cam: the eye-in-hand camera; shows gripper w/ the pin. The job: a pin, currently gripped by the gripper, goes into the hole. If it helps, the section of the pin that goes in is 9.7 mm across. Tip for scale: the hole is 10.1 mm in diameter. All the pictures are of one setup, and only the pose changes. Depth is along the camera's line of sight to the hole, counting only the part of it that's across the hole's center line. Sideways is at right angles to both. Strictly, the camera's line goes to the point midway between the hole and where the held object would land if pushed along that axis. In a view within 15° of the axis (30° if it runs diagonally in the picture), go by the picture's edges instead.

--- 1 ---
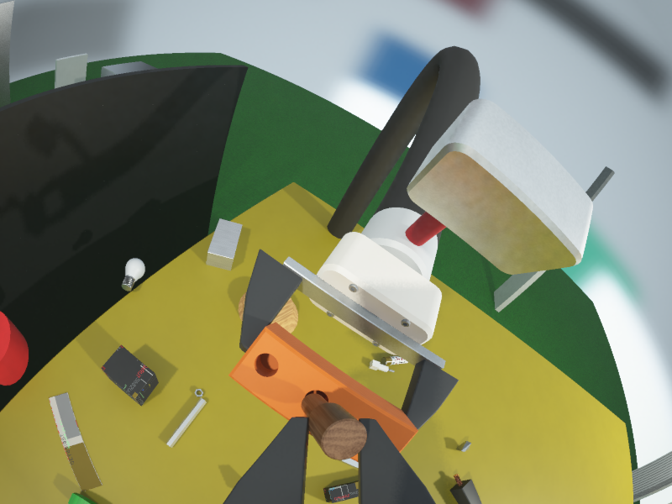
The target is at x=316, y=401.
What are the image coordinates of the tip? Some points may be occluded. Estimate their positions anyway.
x=312, y=403
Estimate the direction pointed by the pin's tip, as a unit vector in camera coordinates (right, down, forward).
[-0.34, 0.18, 0.92]

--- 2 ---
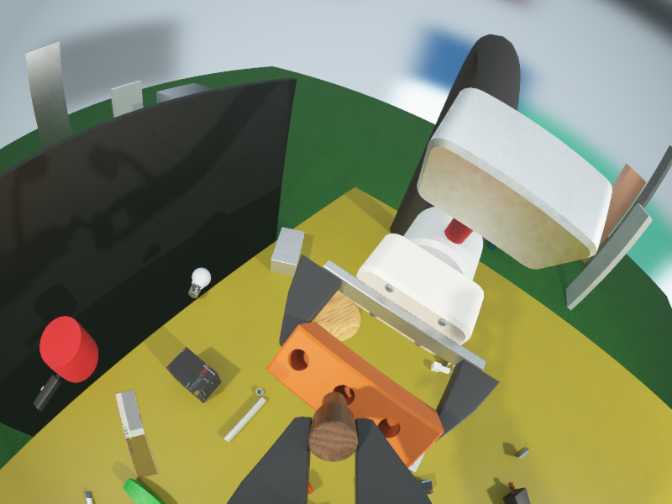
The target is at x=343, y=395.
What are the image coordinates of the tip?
x=334, y=401
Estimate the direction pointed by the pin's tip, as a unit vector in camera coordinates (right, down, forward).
[0.00, 0.17, 0.99]

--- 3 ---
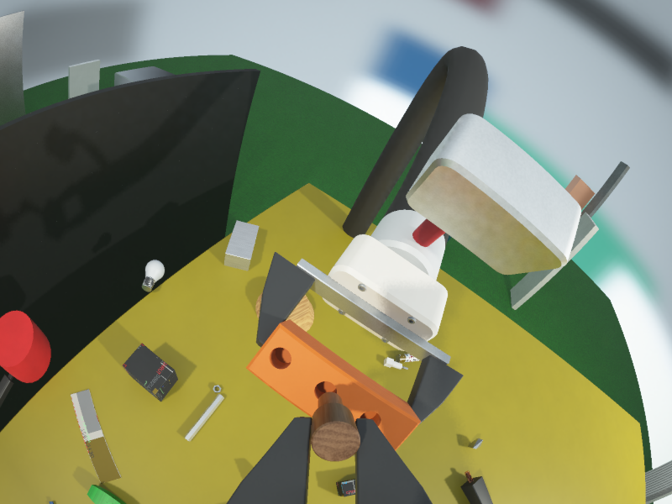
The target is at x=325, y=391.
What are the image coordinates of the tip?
x=329, y=401
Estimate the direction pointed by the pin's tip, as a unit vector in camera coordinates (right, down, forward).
[-0.07, 0.17, 0.98]

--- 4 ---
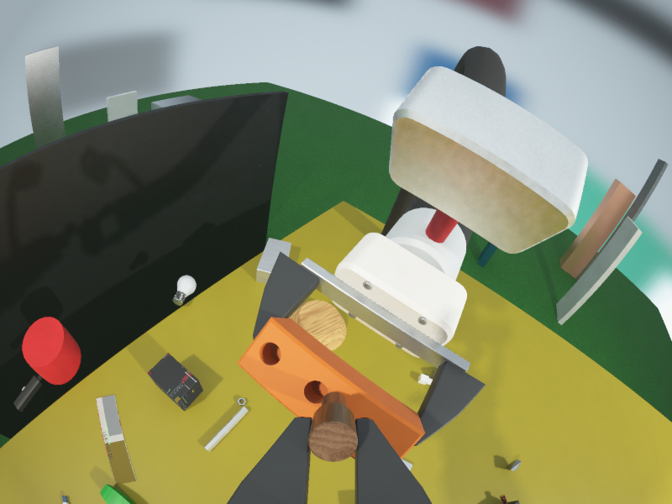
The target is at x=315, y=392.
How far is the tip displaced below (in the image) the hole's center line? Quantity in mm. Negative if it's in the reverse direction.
3.5
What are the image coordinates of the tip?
x=334, y=401
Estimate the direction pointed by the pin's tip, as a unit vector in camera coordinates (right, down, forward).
[0.00, 0.17, 0.99]

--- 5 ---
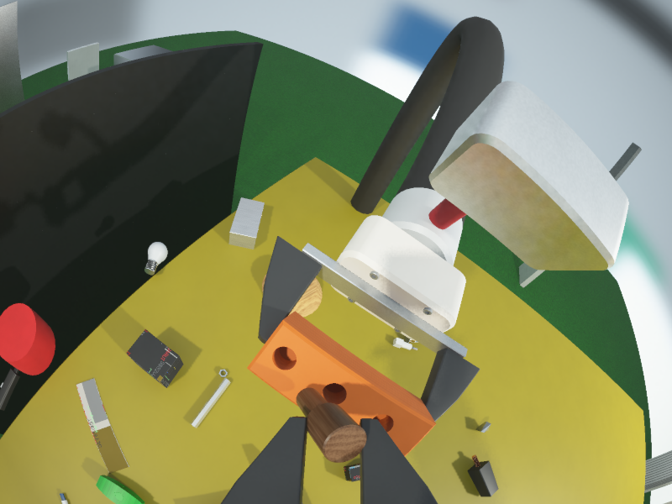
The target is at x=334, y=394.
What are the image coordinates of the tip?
x=306, y=397
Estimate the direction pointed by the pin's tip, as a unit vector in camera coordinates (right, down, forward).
[-0.41, 0.04, 0.91]

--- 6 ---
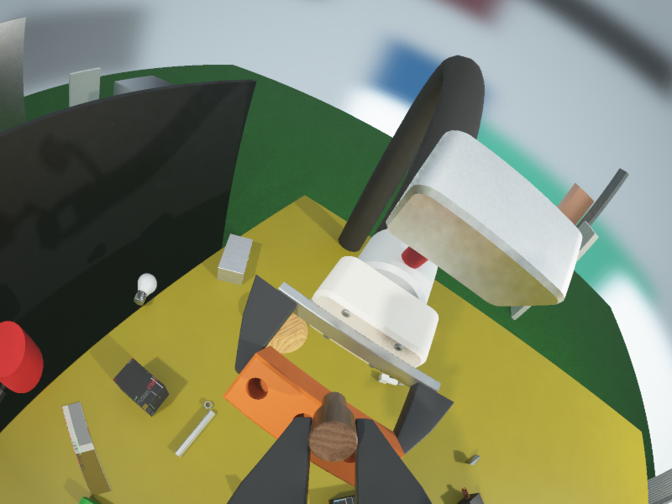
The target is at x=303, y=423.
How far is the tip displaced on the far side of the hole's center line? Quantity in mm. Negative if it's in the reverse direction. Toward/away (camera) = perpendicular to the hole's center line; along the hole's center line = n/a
-14.5
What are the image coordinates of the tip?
x=334, y=401
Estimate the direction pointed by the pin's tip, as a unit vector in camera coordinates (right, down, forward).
[0.00, 0.17, 0.99]
